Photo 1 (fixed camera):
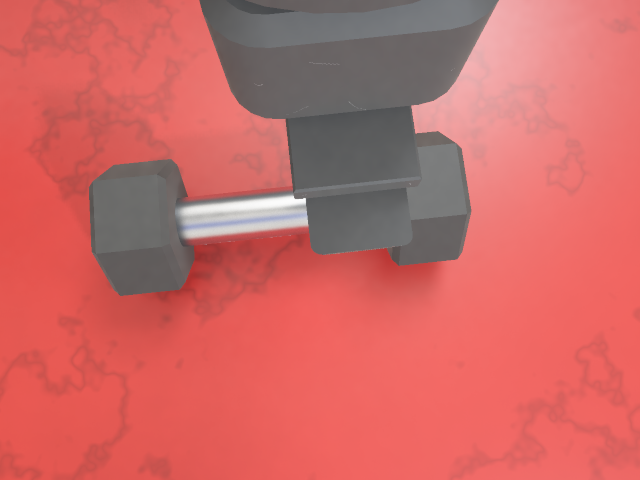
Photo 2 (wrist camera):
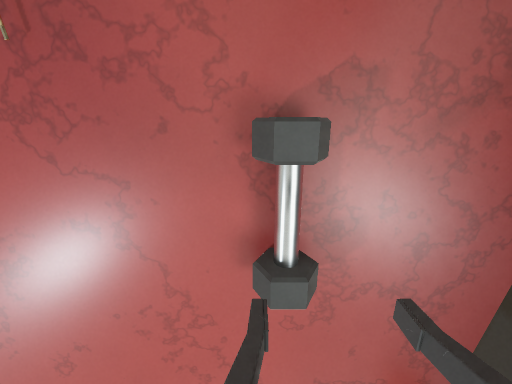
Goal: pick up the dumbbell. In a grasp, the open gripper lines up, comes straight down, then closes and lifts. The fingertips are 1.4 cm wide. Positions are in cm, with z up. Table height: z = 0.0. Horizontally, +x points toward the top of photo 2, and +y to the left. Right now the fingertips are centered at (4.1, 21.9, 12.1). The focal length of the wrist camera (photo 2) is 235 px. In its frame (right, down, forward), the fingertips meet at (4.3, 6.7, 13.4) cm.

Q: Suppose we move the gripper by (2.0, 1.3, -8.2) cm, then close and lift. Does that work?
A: No

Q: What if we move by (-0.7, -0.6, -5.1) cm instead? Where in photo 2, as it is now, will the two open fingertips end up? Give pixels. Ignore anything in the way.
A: (271, 266) and (363, 266)

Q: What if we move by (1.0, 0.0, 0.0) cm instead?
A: (266, 293) and (397, 293)
